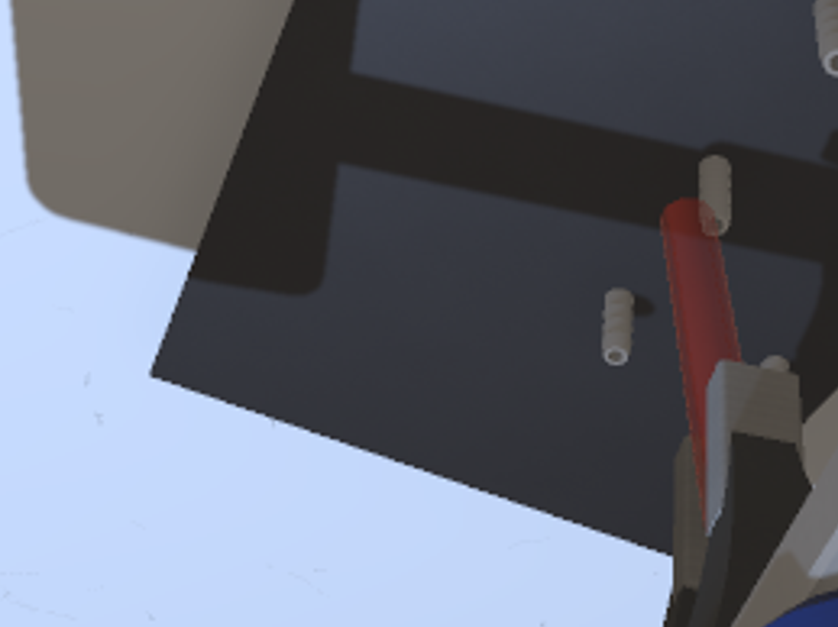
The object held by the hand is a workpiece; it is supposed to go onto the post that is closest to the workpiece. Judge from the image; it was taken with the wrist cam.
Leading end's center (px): (687, 218)
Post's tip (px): (715, 225)
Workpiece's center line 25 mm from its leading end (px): (708, 348)
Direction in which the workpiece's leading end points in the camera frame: [-0.11, -0.73, 0.67]
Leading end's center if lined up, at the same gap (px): (715, 235)
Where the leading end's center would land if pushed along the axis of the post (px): (687, 207)
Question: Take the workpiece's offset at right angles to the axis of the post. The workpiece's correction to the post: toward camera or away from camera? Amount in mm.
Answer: Away from camera, 3.0 mm.
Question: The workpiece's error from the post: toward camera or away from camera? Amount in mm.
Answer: Toward camera, 3.0 mm.
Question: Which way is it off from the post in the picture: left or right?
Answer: Left
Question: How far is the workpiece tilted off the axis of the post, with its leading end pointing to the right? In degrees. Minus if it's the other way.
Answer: -6
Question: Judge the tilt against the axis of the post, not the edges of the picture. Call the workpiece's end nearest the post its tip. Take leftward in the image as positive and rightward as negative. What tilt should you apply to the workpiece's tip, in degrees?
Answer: -6°
